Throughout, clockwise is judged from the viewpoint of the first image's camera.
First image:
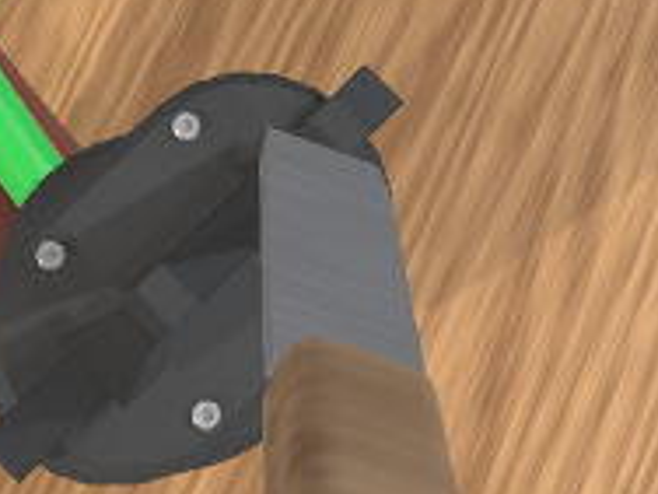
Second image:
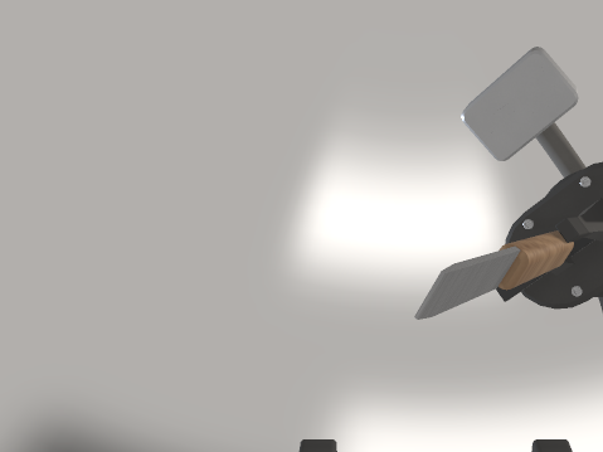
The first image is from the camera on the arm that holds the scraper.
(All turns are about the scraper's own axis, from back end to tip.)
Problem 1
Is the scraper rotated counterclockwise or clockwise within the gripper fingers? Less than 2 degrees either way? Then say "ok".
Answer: Clockwise
